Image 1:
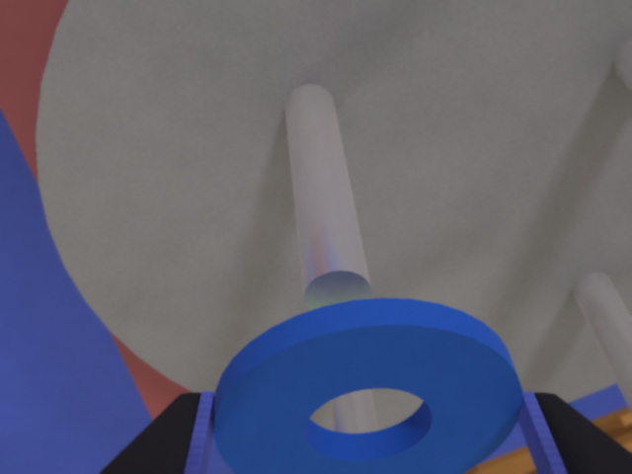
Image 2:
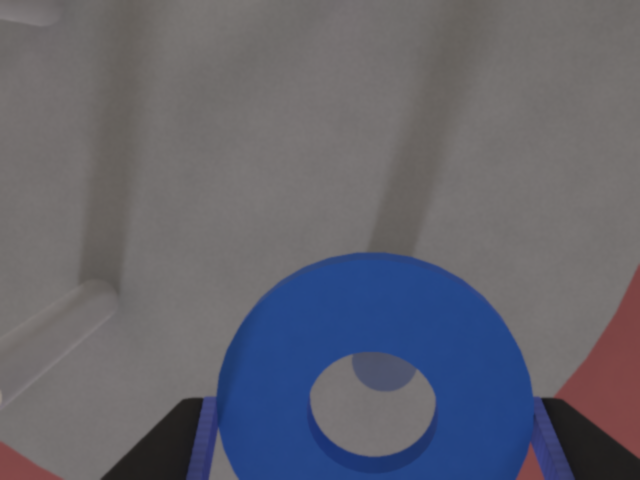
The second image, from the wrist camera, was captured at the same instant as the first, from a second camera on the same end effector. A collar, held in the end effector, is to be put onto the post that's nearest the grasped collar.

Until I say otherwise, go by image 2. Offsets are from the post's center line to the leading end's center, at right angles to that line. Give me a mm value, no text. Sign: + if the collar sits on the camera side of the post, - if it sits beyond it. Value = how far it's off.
1.7
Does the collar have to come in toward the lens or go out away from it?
out
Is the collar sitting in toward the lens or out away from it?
in
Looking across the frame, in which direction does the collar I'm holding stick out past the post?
To the left.
